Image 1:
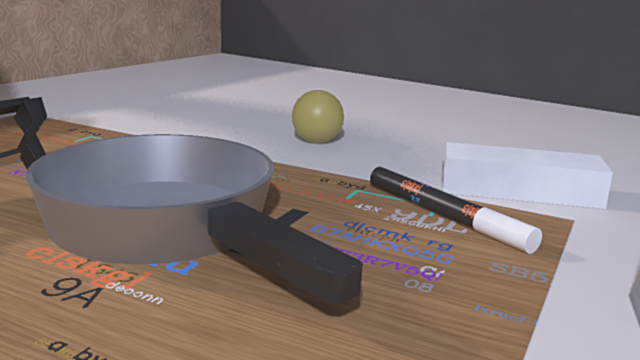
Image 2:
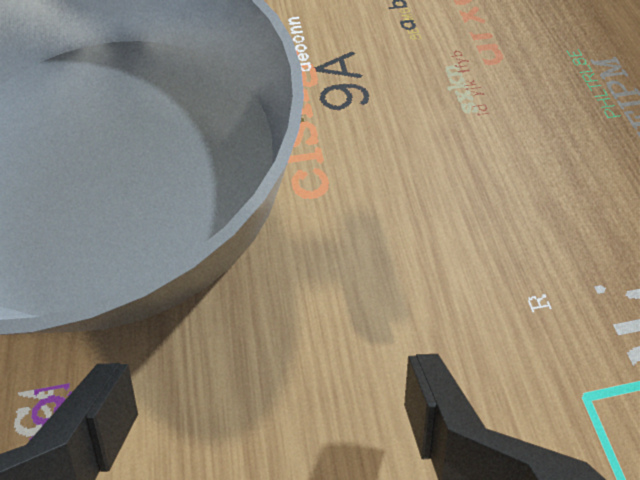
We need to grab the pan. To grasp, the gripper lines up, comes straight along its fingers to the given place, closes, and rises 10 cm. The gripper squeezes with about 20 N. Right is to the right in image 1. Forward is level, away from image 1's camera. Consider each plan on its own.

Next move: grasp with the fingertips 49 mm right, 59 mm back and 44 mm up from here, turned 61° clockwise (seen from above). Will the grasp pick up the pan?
No

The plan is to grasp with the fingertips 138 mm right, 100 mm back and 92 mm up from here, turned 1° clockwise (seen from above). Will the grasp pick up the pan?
No.

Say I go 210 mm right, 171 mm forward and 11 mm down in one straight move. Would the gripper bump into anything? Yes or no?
Yes
